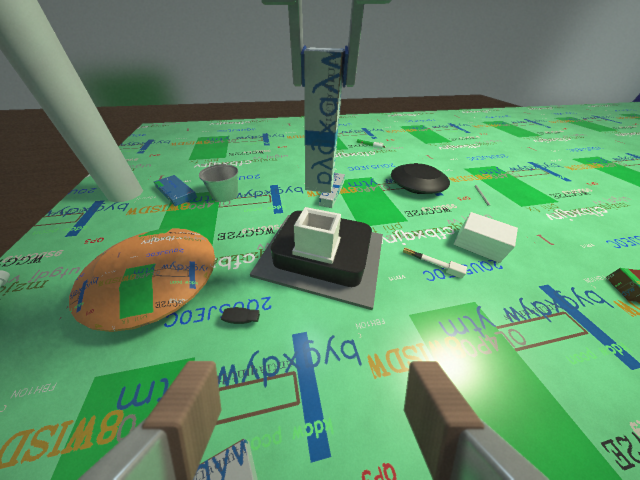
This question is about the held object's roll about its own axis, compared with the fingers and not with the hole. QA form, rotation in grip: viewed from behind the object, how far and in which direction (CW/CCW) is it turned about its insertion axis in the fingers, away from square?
7° CW
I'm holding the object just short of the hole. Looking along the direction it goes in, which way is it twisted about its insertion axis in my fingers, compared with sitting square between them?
Clockwise
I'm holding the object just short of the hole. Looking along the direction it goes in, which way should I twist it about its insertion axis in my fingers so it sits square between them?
Counterclockwise
